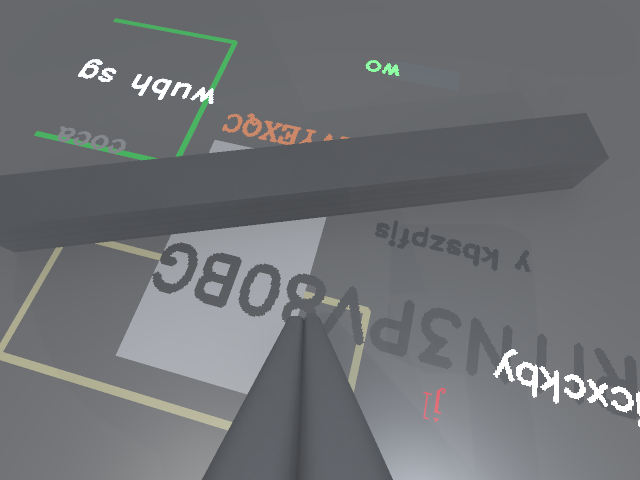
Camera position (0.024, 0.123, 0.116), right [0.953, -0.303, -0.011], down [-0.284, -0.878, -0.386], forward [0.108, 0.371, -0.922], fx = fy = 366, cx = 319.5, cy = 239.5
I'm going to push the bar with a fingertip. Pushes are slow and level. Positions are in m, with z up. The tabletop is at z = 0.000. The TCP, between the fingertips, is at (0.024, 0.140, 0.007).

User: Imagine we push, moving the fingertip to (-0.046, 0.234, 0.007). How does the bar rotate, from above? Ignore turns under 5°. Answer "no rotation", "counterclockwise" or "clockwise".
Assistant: clockwise
